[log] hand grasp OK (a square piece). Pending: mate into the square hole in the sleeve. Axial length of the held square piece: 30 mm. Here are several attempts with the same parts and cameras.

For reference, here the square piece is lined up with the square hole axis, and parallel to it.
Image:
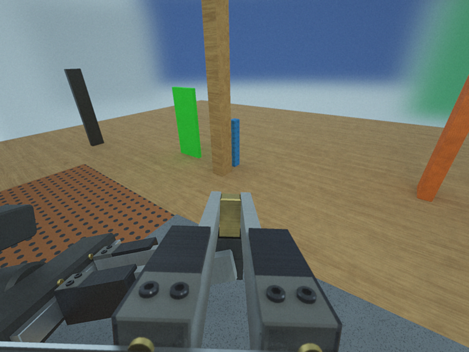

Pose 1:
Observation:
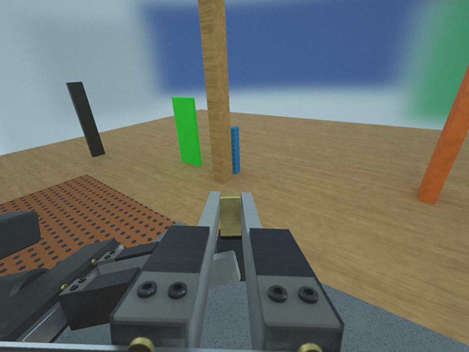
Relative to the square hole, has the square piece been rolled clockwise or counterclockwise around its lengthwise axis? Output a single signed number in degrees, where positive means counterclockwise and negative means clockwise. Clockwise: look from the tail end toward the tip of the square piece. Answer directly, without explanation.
0
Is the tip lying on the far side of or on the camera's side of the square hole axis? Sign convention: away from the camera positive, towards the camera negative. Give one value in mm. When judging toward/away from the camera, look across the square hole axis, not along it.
-2.9
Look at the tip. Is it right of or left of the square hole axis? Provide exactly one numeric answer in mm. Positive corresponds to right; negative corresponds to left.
-0.7
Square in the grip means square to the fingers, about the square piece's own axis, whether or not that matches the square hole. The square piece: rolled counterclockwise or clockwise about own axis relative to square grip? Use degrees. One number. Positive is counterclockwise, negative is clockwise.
0
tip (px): [231, 233]
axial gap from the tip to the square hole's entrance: 2.4 mm

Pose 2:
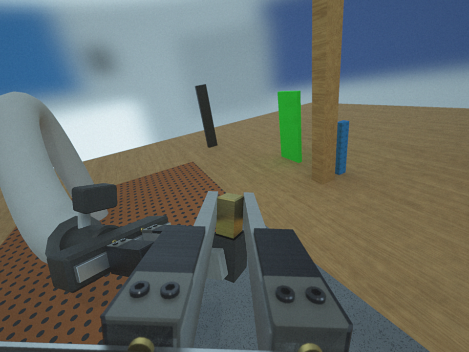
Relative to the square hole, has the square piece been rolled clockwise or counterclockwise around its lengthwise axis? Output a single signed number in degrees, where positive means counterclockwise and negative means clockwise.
0
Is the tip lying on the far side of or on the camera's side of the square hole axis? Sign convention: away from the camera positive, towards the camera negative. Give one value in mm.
-0.3
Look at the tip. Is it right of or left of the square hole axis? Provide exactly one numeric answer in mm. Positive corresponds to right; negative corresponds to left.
-0.2
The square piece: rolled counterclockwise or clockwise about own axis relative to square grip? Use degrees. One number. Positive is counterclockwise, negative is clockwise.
-28
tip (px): [229, 233]
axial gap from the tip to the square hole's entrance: 0.4 mm

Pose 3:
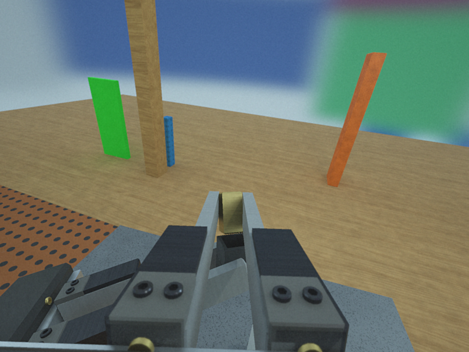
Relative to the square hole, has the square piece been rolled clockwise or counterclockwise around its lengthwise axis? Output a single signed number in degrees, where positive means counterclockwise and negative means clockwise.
-2
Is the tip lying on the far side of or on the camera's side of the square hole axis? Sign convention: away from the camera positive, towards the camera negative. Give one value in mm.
4.6
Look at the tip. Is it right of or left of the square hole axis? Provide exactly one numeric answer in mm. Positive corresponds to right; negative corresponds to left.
-3.0
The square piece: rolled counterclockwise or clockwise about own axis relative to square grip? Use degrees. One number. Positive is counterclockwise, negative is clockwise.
16
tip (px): [231, 232]
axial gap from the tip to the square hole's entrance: 4.3 mm

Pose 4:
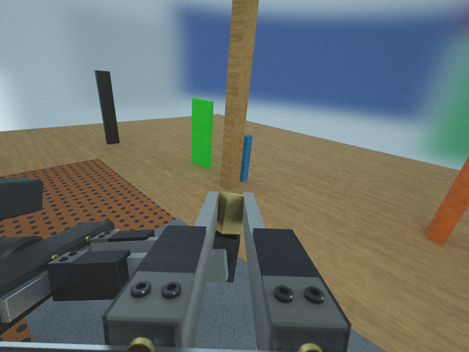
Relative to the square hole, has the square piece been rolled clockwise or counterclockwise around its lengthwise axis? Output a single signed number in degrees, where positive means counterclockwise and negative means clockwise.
29
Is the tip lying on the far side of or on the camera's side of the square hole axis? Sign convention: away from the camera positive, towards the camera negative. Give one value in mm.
-4.5
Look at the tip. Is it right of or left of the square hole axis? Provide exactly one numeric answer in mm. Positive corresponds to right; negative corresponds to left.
0.0
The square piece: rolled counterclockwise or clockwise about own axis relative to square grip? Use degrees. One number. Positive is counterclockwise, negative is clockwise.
27
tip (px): [226, 232]
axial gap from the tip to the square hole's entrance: 2.6 mm

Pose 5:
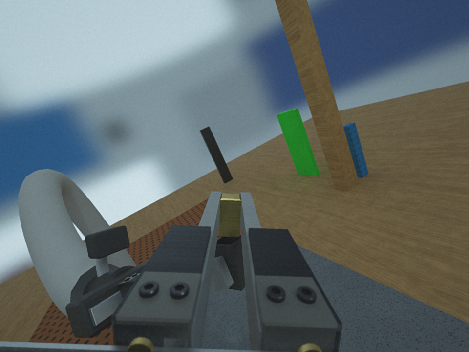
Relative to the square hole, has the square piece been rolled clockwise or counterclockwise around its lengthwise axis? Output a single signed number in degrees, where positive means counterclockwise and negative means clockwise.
31
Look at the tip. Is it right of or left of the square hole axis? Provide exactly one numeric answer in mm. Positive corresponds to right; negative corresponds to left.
2.4
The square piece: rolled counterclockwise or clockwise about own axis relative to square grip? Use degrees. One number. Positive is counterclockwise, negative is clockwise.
0
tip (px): [229, 233]
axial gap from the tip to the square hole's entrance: 3.9 mm

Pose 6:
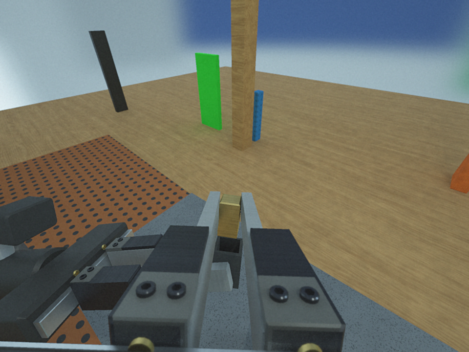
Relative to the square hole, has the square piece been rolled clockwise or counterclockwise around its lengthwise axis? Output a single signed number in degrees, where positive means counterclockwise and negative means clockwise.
-2
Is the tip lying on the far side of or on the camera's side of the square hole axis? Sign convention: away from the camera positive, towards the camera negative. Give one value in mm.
3.4
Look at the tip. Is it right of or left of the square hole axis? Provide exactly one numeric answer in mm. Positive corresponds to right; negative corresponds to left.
-1.3
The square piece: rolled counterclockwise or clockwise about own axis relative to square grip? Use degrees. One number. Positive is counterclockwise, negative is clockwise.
-8
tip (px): [228, 232]
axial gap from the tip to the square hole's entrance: 9.2 mm

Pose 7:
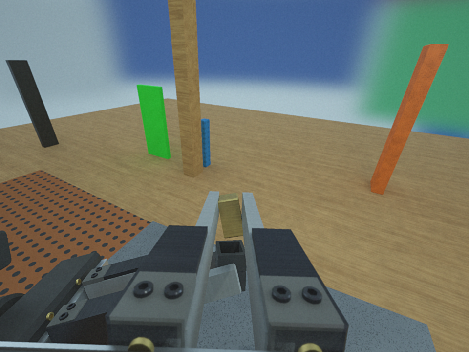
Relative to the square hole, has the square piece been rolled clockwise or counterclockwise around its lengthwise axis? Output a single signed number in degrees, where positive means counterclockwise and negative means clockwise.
-9
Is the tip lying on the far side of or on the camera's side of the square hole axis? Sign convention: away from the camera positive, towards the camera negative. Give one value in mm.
-0.4
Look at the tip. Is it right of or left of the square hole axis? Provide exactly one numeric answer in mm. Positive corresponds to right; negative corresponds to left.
2.5
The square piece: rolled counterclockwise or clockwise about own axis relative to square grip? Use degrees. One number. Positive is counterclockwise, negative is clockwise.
0
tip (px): [234, 232]
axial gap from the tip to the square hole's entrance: 12.5 mm
